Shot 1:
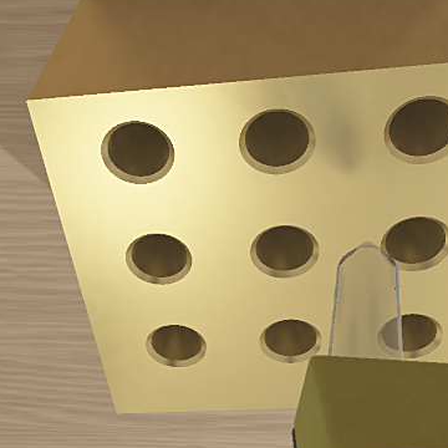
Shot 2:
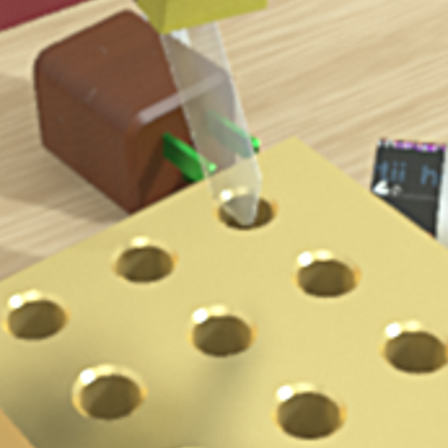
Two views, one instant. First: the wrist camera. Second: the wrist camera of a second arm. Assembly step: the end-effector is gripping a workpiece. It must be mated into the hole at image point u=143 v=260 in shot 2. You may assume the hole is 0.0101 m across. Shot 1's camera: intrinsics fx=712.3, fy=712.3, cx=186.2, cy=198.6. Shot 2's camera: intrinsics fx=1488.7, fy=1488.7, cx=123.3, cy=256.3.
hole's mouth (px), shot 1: (277, 142)
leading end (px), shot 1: (368, 247)
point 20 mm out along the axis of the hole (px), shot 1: (282, 219)
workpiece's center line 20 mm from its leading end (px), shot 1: (366, 323)
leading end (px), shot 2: (247, 221)
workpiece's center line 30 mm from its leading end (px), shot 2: (201, 73)
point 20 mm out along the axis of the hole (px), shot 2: (137, 170)
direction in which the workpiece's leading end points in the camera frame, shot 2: [0.28, 0.75, 0.60]
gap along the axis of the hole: 10.9 mm
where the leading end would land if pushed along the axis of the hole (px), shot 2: (247, 269)
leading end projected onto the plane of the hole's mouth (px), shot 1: (358, 205)

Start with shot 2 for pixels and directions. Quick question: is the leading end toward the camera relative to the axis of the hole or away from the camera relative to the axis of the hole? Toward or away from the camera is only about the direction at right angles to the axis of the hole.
toward

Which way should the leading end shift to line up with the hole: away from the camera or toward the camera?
away

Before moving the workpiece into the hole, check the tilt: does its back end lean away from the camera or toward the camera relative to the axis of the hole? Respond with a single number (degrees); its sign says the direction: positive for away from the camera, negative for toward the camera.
3.4

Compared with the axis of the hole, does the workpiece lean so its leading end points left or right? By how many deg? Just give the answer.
right, 12.8 degrees

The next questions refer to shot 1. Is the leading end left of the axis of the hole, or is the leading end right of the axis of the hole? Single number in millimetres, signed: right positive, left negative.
11.2

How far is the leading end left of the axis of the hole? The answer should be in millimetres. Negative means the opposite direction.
-11.2
